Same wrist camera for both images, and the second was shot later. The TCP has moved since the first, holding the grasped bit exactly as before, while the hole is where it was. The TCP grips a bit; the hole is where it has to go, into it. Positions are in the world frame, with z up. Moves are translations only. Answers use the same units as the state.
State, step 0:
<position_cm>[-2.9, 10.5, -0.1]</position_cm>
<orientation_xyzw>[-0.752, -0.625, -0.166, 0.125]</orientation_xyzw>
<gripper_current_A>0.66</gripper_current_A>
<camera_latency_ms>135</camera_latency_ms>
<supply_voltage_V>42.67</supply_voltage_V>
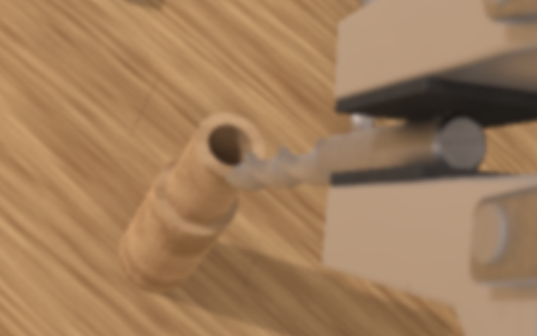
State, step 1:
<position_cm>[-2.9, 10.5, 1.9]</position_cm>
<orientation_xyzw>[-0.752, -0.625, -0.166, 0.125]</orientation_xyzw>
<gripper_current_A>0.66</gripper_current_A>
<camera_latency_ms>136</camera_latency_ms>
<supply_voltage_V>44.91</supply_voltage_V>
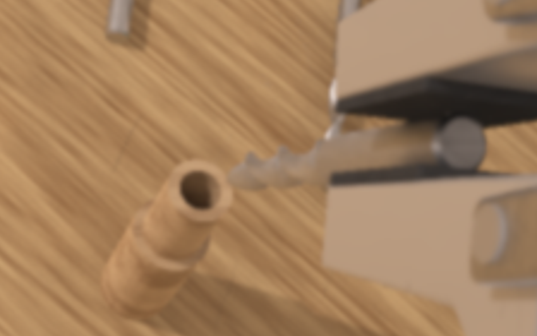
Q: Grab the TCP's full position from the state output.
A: [-2.9, 10.5, 1.9]
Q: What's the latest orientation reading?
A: [-0.752, -0.625, -0.166, 0.125]
